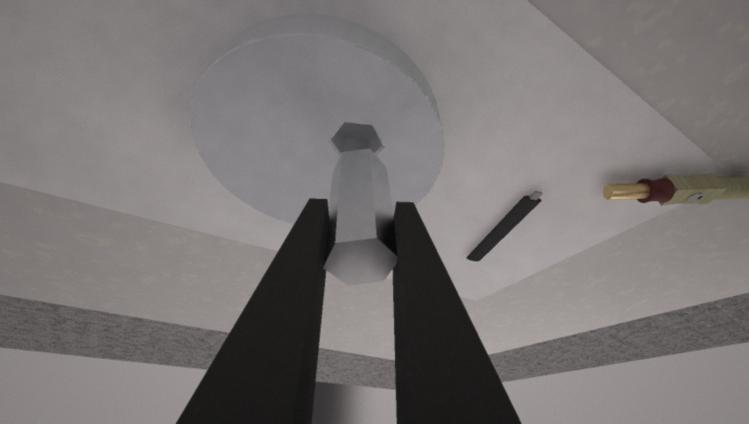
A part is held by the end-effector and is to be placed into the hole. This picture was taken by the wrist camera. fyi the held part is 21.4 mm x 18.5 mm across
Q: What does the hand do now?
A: Tilt the part's rear end 2° to the left and 12° away from the viewer, pivoting on its tip. Twist it 13° clockwise, as seen from its rear end. Move the part 1.8 mm to the left. Then slide it straight in.

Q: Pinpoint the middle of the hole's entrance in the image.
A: (356, 143)

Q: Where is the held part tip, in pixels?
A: (359, 171)

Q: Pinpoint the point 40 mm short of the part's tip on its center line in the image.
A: (361, 247)

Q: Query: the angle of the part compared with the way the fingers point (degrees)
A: 11°

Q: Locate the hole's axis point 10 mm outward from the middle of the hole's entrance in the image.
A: (355, 160)

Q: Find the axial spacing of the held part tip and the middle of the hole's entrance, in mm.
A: 15.7 mm

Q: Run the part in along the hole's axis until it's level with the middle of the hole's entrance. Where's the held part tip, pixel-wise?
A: (361, 144)

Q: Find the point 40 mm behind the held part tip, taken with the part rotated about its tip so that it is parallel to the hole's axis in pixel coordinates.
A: (353, 262)
